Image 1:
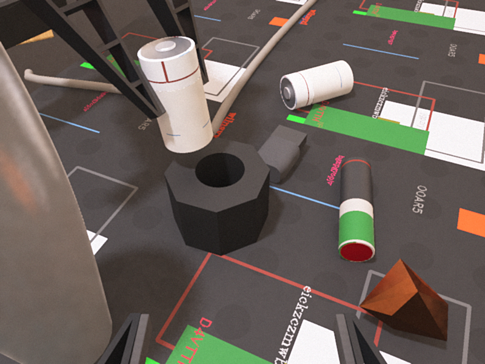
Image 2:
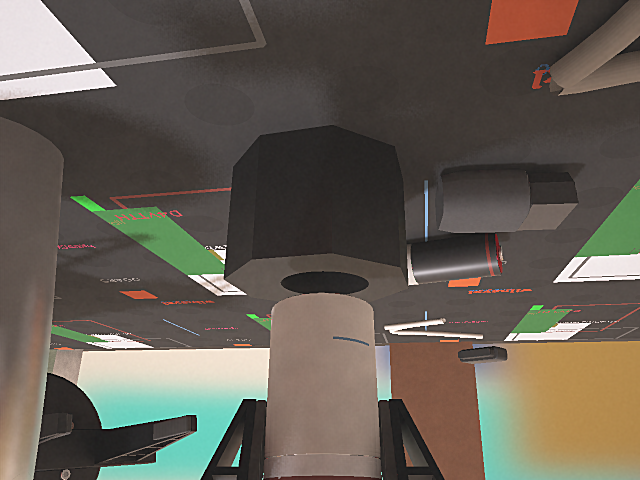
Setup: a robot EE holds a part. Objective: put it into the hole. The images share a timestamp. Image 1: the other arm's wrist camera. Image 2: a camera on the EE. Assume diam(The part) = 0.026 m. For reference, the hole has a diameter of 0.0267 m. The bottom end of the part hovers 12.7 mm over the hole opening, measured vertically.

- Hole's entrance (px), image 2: x=324, y=284
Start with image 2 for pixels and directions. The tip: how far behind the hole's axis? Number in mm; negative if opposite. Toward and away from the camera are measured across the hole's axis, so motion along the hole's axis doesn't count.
-19.4
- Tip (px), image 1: x=188, y=138
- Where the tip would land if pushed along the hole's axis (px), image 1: x=191, y=156
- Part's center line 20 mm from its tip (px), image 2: x=322, y=390
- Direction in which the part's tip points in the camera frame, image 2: [0.00, -0.88, 0.48]
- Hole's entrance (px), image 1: x=219, y=169
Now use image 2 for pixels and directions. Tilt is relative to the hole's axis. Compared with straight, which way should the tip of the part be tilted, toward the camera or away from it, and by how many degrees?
Toward the camera, 8°
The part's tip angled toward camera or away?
away
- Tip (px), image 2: x=322, y=311
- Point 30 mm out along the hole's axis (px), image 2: x=323, y=387
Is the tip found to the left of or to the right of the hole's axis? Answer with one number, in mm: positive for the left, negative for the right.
0.6
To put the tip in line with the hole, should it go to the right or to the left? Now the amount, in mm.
0.6 mm right
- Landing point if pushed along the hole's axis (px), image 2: x=323, y=264
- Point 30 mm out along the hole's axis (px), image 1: x=216, y=124
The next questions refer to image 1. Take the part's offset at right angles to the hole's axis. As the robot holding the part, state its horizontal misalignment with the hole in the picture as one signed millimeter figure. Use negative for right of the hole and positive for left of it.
+14.4 mm
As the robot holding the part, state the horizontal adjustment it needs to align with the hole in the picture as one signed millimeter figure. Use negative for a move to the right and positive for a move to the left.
-14.4 mm
